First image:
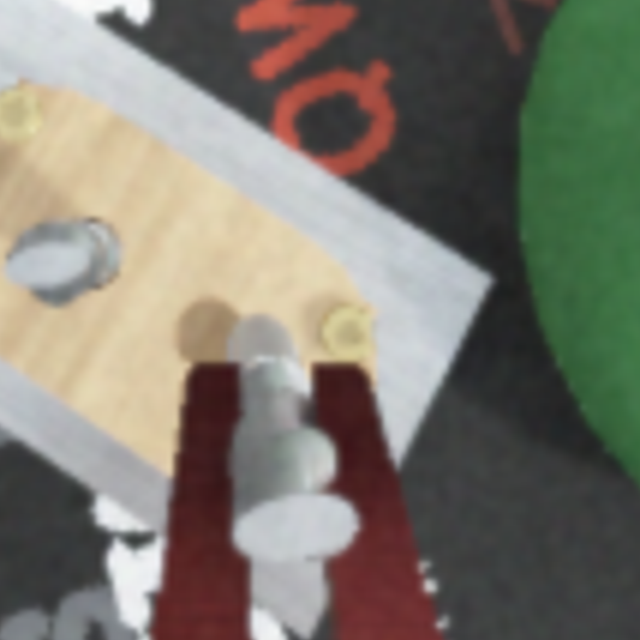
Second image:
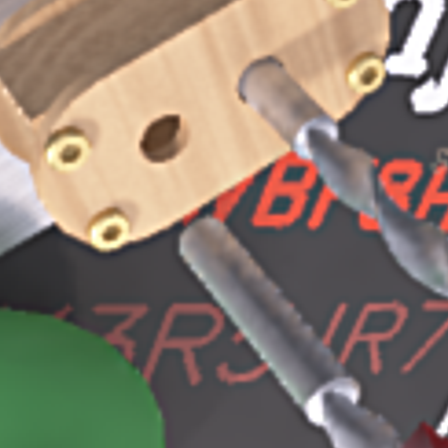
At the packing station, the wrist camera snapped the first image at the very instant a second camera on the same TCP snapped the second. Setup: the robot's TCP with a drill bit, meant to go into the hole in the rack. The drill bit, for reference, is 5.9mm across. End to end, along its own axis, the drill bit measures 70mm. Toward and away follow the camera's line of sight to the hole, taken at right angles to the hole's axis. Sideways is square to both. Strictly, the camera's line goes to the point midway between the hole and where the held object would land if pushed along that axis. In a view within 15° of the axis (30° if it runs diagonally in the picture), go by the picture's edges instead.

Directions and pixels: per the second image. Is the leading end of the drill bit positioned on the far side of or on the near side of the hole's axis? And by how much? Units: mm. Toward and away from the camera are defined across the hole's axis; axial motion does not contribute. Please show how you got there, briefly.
Leading end at [200, 236], hole at [165, 139]
Gap along the axis ≈ 15.0 mm
Pushed straight in, it lands at [144, 166]
Its miss has a component of 7.6 px to the far side
Scale that way ≈ 6.2 px/mm
Offset = 7.6 / 6.2 = 1.2 mm
=> far side, 1.2 mm
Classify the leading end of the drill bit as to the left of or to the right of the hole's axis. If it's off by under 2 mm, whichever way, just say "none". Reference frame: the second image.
left
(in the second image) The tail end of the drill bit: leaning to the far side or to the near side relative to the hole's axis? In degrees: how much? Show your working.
If it were straight, the drill bit would be seen about 46° from end-on
It's seen about 43° from end-on
Its tail end leans 46 - 43 = 3° to the near side, so its leading end points to the far side
=> near side, 3°
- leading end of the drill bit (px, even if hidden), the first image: [260, 348]
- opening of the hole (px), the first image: [209, 335]
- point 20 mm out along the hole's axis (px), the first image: [213, 349]
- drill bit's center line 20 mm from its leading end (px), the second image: [282, 338]
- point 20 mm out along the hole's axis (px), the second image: [243, 232]
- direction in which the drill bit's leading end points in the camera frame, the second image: [-0.49, -0.59, 0.64]
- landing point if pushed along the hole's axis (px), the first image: [253, 338]
